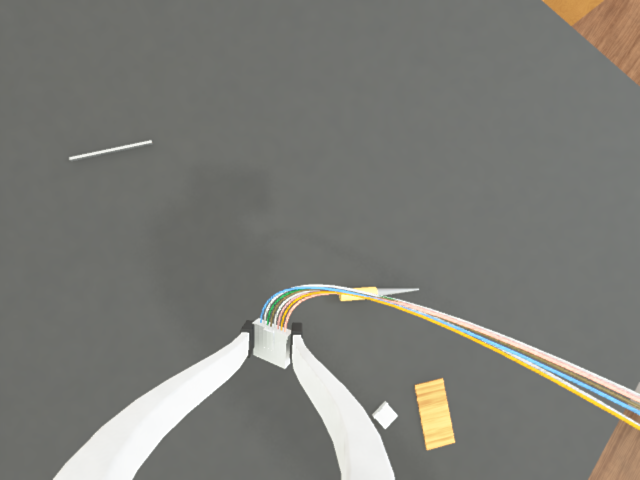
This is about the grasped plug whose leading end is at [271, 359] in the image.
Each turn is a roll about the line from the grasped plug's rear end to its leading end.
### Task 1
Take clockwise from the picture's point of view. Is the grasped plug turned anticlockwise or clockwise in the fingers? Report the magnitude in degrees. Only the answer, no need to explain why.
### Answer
29 degrees clockwise
